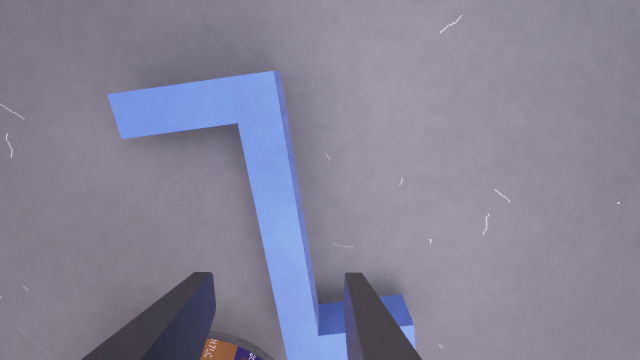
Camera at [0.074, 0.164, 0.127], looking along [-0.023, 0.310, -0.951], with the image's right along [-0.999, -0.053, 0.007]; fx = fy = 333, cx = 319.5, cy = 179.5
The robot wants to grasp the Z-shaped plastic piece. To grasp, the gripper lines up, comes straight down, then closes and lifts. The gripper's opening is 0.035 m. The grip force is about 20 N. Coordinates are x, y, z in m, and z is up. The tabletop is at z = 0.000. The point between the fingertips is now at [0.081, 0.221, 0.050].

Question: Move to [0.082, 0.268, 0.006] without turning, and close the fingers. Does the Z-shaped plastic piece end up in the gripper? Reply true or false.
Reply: false

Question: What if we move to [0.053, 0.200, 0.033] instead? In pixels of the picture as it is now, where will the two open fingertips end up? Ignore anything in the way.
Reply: [321, 198] and [436, 198]

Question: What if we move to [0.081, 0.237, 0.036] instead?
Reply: [229, 305] and [337, 305]

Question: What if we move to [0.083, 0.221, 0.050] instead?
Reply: [209, 289] and [339, 289]

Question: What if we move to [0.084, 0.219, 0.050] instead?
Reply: [203, 284] and [334, 284]
